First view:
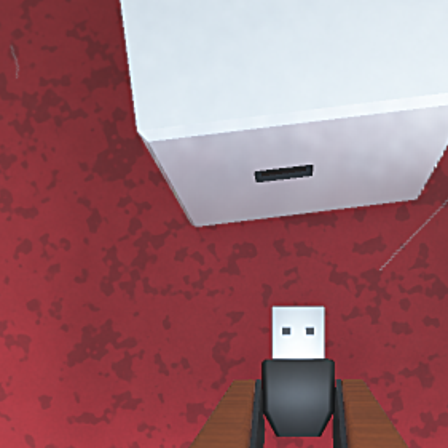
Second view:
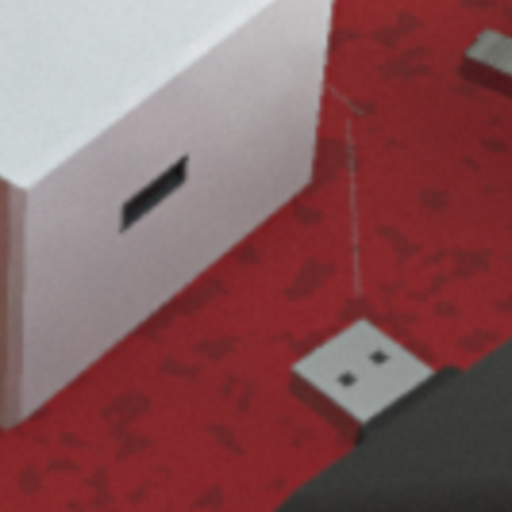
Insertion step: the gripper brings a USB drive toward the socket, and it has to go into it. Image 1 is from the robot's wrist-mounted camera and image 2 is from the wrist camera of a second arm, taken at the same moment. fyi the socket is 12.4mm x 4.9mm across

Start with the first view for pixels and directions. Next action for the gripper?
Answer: Swing the USB drive's rear end 7° to the right, pivoting on its leading end. Shift the USB drive 0.6 mm to the right and 9.0 mm nearer to the camera. Then guide it straight in.
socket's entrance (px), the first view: (283, 173)
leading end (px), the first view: (298, 308)
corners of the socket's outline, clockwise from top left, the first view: (253, 171), (313, 164), (312, 175), (256, 182)
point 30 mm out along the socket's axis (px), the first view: (301, 315)
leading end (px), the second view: (325, 354)
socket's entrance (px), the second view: (154, 193)
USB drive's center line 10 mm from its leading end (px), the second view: (388, 402)
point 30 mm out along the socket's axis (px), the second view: (359, 313)
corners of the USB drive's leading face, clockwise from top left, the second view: (290, 365), (362, 317), (358, 343), (287, 392)
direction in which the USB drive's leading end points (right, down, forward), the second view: [-0.66, -0.55, 0.52]
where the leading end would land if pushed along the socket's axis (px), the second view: (148, 249)
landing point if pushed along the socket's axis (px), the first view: (283, 193)
